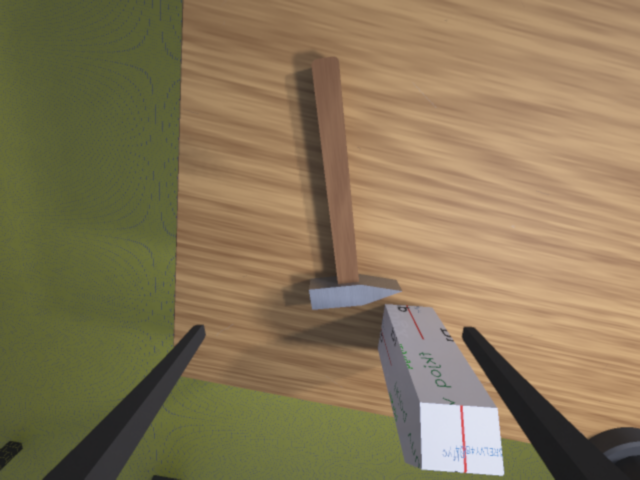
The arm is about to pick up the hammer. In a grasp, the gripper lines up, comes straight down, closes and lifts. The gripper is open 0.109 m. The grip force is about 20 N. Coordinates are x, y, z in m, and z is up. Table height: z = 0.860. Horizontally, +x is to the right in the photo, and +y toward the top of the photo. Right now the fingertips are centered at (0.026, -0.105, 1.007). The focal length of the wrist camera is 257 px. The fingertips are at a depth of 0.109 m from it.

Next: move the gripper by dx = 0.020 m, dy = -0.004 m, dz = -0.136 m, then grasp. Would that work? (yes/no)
yes
